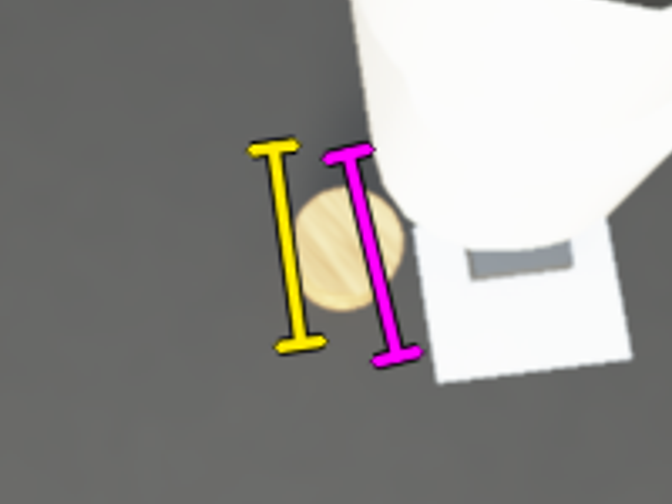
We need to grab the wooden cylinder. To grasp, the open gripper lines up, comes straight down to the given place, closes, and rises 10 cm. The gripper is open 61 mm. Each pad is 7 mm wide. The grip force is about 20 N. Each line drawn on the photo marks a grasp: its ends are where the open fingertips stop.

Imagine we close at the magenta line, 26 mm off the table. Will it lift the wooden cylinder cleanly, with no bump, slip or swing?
No
